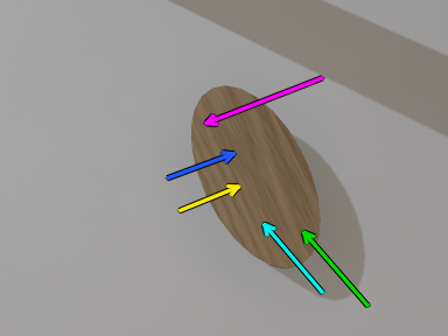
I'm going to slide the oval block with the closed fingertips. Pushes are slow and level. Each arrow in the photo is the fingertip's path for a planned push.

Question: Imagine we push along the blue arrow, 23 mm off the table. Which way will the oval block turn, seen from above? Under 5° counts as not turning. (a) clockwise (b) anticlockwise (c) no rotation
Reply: a

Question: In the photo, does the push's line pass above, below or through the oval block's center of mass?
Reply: Above it

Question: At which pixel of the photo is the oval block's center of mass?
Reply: (255, 178)

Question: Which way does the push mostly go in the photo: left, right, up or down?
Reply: right

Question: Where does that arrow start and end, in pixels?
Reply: From (168, 177) to (233, 153)
